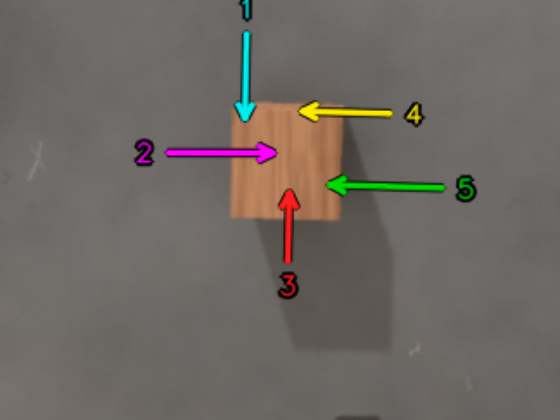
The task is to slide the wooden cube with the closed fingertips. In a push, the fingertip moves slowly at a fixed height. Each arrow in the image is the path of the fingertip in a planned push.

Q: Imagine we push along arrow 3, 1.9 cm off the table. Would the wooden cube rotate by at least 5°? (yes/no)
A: no
